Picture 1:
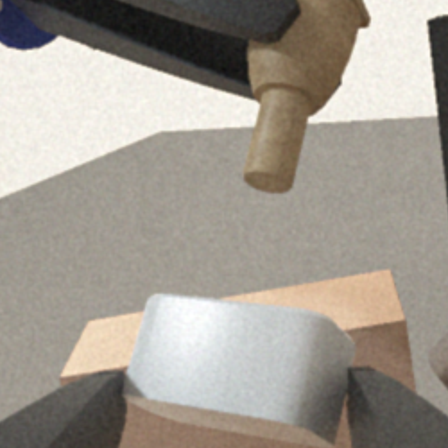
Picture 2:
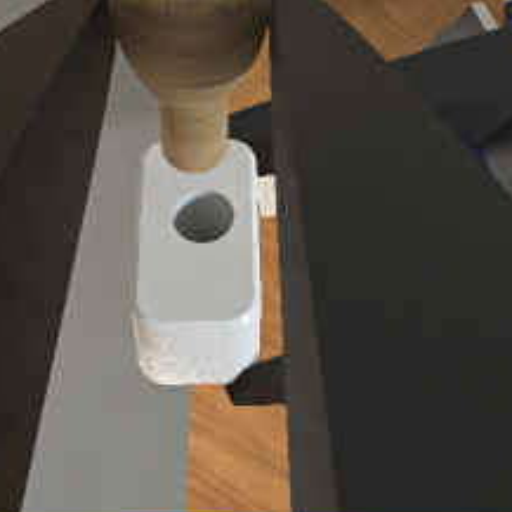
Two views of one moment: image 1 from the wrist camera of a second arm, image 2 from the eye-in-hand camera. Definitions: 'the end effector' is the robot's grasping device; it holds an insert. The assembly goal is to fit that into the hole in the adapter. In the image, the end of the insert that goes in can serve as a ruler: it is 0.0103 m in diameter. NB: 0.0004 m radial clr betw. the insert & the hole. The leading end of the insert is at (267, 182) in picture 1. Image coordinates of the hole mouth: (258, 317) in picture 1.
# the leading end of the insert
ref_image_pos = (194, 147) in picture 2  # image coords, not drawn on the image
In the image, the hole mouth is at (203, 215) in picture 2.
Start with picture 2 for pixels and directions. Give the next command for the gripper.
Shift the insert 0.9 mm to the right and 5.9 mm further from the camera. Then slide it straight in.
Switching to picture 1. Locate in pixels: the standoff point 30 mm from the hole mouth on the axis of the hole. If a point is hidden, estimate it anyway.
(294, 174)
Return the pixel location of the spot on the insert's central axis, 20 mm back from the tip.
(288, 95)
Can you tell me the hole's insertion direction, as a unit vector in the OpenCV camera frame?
[-0.24, 0.94, -0.26]
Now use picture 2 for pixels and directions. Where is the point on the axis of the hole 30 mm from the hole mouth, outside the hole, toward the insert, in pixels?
(198, 110)
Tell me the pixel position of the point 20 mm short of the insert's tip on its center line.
(192, 65)
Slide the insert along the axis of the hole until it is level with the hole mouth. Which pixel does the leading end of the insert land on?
(199, 245)
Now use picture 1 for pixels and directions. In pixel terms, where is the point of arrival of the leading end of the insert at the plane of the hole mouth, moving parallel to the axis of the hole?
(232, 315)
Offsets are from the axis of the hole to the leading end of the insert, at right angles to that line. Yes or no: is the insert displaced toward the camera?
No
